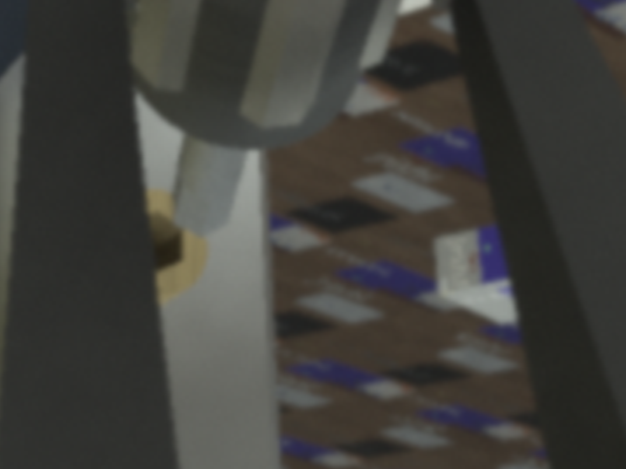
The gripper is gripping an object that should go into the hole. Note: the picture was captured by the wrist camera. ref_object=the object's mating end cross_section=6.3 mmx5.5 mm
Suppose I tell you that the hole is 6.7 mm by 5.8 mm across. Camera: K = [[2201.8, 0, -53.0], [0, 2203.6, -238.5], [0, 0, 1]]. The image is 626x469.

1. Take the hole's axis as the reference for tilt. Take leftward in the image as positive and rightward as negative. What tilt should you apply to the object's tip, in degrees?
19°
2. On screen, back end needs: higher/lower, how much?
Lower, 5°
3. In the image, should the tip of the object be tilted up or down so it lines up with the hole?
up
